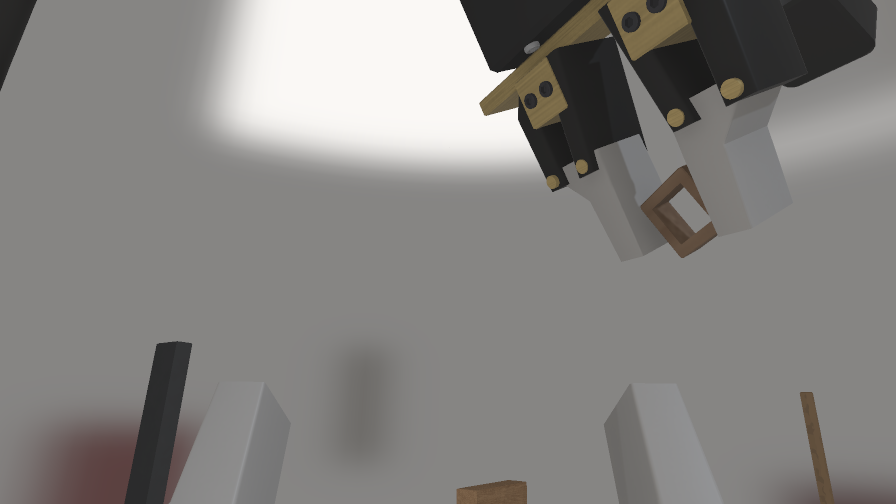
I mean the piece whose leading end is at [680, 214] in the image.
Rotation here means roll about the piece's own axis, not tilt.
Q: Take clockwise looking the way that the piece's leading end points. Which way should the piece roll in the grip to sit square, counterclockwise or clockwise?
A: Counterclockwise

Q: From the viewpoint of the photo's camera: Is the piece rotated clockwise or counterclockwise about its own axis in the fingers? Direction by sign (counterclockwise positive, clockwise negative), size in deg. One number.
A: 20
